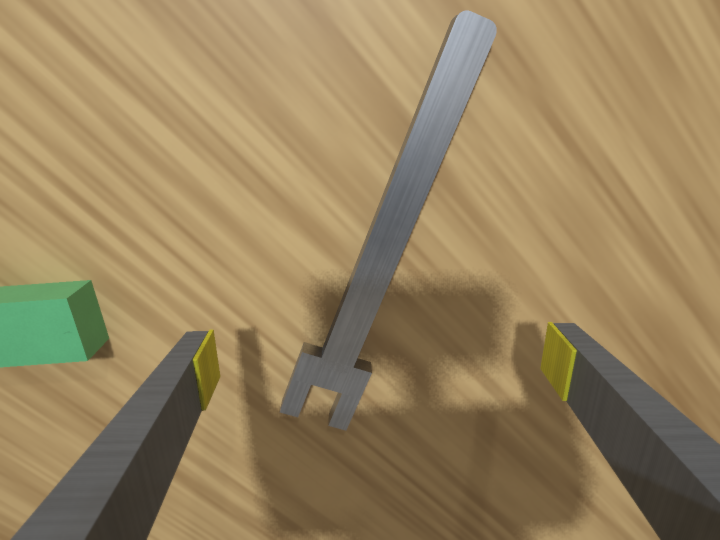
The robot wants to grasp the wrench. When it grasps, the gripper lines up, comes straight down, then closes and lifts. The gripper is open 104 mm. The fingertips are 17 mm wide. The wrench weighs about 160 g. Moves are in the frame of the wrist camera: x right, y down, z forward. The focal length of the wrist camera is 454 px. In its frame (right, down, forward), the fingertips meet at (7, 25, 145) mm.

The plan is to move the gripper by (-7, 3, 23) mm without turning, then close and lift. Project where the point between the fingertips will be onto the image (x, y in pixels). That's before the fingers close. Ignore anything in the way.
(361, 346)

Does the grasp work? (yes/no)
no

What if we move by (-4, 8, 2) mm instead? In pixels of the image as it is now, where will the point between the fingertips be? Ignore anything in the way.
(370, 373)

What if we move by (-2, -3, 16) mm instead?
(372, 334)

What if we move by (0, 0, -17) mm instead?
(384, 360)
